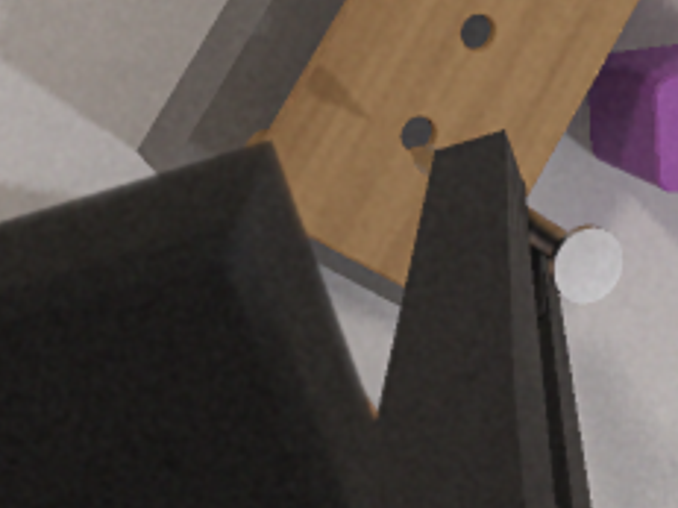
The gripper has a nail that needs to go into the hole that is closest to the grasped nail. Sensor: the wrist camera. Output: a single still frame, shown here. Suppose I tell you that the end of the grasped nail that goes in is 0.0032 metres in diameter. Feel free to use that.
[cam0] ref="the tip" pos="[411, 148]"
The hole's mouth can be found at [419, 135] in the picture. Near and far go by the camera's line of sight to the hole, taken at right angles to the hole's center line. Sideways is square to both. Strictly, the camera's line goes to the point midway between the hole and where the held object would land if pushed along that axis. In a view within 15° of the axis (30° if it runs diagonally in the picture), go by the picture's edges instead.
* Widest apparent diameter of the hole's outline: 37 px
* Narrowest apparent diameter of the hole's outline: 33 px
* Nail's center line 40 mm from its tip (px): [566, 251]
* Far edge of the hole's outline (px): [433, 143]
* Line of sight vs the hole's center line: 23.4°
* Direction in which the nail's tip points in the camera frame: [-0.41, -0.13, 0.90]
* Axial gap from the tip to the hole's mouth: 3.7 mm
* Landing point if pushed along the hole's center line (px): [400, 142]
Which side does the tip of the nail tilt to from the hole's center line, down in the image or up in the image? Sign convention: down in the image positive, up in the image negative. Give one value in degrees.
-1.4
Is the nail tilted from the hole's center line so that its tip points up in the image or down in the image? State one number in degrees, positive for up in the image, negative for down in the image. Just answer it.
1.4
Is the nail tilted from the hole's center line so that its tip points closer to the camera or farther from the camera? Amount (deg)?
Closer, 2.1°
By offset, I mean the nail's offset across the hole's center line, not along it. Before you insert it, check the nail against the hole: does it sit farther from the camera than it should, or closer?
Closer
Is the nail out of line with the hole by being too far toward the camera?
Yes
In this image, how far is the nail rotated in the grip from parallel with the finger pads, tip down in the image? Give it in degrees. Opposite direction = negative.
-2.5
